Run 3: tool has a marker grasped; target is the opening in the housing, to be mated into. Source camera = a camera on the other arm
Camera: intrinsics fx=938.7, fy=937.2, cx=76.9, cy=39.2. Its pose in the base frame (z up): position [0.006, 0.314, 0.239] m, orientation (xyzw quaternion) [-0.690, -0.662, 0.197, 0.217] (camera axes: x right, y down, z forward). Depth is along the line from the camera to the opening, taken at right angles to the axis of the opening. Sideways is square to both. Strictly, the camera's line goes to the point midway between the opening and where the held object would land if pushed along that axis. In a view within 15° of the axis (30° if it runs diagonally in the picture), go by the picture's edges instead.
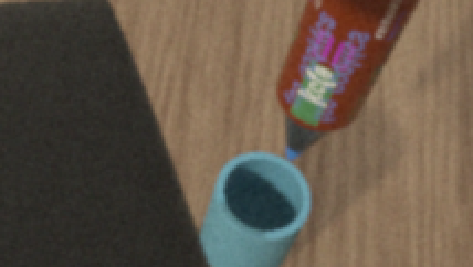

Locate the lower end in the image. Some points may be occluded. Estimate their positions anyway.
(290, 157)

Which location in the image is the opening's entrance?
(263, 194)

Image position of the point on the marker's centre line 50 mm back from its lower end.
(342, 41)

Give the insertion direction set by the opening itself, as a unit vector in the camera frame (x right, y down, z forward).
[-0.02, 0.56, 0.83]

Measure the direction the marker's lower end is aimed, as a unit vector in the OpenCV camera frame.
[-0.02, 0.56, 0.83]

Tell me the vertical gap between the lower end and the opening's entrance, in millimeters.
6 mm

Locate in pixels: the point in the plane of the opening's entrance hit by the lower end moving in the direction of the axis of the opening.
(285, 168)

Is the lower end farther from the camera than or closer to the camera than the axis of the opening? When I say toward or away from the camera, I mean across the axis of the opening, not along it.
Farther

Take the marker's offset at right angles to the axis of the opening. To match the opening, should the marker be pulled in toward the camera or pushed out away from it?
Pulled in

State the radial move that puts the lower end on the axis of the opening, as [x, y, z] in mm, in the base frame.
[6.7, -6.6, 0.0]

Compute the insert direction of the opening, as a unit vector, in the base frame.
[0.00, 0.00, -1.00]

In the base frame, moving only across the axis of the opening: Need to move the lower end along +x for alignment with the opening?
Yes

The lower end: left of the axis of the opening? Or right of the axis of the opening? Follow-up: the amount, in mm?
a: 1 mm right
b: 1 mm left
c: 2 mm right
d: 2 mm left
c

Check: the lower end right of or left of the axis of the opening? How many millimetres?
Right, 2 mm

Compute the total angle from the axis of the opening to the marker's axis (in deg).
0 degrees
